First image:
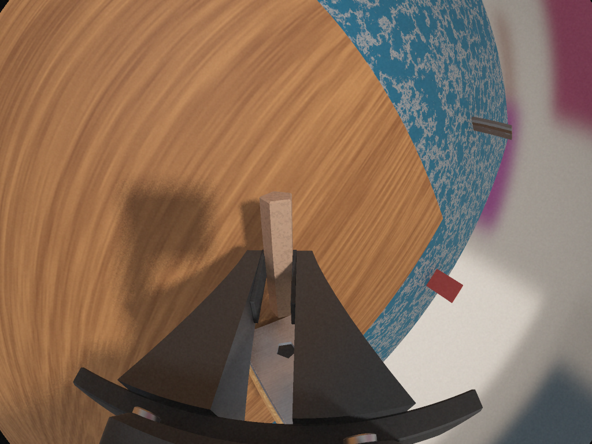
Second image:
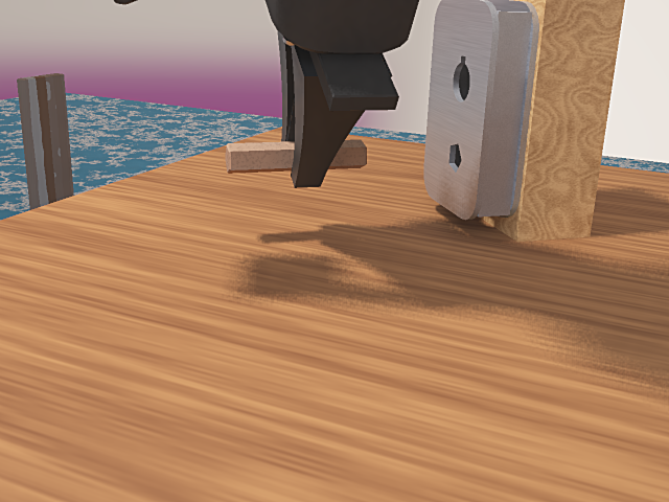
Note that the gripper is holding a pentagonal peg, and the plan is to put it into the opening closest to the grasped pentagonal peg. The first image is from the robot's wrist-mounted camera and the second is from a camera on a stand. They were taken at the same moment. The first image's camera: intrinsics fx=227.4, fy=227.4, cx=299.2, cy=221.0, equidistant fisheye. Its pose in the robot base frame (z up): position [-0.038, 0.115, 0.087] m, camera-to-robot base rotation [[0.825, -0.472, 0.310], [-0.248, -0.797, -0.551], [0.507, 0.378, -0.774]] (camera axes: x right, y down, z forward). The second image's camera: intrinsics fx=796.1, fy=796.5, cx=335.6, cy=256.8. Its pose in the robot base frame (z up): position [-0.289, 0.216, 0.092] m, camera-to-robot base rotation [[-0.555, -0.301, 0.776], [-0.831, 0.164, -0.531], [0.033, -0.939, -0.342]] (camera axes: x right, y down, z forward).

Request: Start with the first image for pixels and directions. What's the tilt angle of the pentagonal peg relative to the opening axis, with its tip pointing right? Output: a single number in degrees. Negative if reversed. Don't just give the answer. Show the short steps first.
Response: Tip at (283, 309)
50 mm back along its center line: (277, 210)
If it were straight, that would be at (277, 210)
The difference has a component of 0.0 px left
At about 2.87 px/mm, that's 0.0 / 2.87 = 0.0 mm
Its tail end leans asin(0.0 / 50) = 0° that way
Answer: 0
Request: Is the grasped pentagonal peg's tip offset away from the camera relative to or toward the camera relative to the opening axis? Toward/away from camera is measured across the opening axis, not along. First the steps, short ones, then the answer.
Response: The first image: tip at (283, 309), opening at (286, 349)
The second image: tip at (363, 154), opening at (454, 157)
Let g be the gap along the axis, d the offset away from the first image's camera, and s the offset to the right in the first image
s ≈ 0.0 mm
In the first image it looks 19.1 mm out along the axis: 0.53 g + 0.85 d = 19.1
In the second image it looks 36.6 mm out along the axis: 0.9 g + 0.26 d + 0.34 s = 36.6
Solving: g = 41.7 mm, d = -3.5 mm
Answer: Toward
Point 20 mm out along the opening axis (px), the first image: (284, 330)
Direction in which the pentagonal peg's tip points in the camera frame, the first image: [0.00, 0.90, 0.44]
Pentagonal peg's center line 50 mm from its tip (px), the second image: (241, 158)
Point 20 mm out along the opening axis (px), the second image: (411, 159)
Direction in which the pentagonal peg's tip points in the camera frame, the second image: [0.96, -0.07, 0.29]
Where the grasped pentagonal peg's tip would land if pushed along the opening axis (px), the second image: (456, 151)
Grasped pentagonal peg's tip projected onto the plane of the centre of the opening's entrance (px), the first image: (286, 353)
